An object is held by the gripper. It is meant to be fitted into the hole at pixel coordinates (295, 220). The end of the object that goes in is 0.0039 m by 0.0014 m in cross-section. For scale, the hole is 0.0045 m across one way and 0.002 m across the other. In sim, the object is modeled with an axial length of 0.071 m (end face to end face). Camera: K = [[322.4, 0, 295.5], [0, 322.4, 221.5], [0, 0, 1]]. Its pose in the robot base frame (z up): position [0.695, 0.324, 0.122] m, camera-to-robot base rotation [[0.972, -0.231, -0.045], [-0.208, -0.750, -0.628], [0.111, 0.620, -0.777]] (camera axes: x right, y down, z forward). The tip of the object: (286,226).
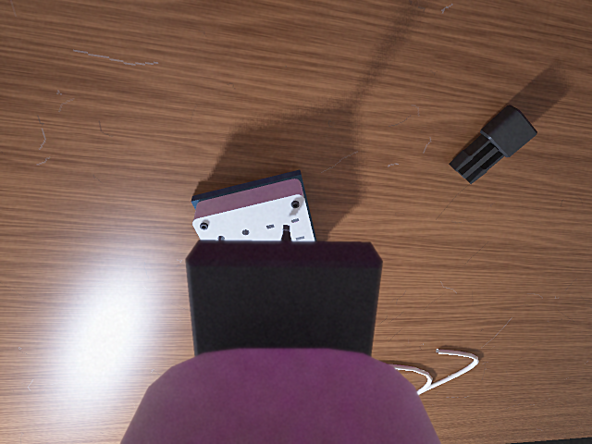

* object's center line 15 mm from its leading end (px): (286,236)
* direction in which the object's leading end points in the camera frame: [-0.03, -0.32, 0.95]
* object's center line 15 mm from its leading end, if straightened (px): (289,244)
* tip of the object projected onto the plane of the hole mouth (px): (286,222)
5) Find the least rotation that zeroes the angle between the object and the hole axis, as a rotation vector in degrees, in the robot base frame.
[20, 0, 0]
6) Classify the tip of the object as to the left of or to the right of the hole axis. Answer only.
left
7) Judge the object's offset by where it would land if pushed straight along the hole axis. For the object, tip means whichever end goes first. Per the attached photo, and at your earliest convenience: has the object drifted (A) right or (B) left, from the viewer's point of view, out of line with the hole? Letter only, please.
B
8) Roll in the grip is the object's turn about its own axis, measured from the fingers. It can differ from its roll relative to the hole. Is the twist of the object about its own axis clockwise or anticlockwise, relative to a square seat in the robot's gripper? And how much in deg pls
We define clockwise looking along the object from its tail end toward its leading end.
Unclear from this view: somewhere between 30 degrees clockwise and 12 degrees anticlockwise. I'd look again from closer, or from another side.
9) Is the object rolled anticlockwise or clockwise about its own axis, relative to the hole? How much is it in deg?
Can't tell exactly from this view: probably between 58 degrees clockwise and 15 degrees clockwise. I'd look again from closer, or from another side.
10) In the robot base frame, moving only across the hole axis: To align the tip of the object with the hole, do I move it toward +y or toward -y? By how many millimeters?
0.1 mm +y
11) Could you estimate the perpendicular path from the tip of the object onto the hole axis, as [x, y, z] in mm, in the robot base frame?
[5.3, 0.1, 0.0]
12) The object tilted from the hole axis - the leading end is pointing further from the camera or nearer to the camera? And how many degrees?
20 degrees further
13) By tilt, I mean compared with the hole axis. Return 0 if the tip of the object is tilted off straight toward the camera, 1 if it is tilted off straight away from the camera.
1
